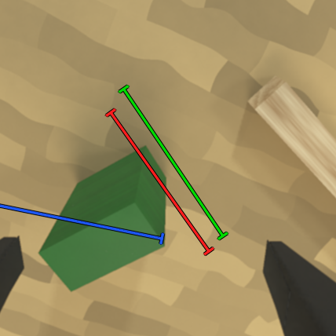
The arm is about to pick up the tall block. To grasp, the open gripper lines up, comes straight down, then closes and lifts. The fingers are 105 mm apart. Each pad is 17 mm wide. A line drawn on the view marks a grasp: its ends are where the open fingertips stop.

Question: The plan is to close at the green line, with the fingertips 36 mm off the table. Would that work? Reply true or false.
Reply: false
